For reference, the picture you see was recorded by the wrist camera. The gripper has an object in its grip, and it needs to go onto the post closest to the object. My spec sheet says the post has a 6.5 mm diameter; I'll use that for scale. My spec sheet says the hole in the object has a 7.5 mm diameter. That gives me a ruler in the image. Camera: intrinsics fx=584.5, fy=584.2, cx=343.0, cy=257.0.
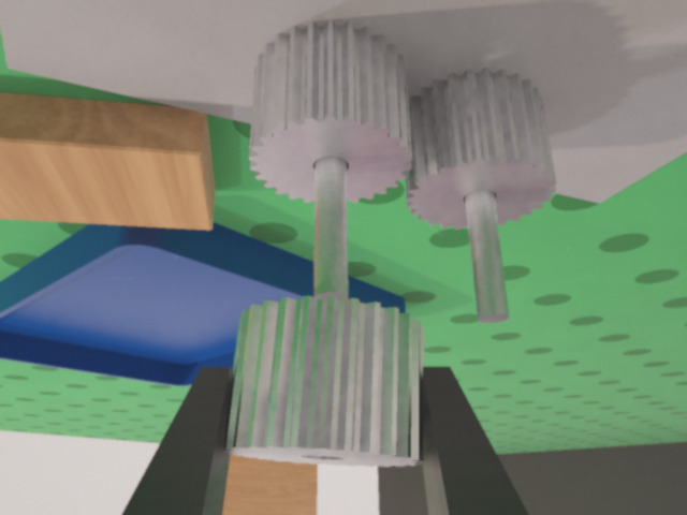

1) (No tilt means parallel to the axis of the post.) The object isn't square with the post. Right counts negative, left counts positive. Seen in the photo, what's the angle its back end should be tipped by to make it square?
-4°
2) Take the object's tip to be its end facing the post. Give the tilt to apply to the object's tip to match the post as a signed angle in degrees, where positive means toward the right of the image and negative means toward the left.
-4°
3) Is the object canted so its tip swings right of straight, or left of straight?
Right
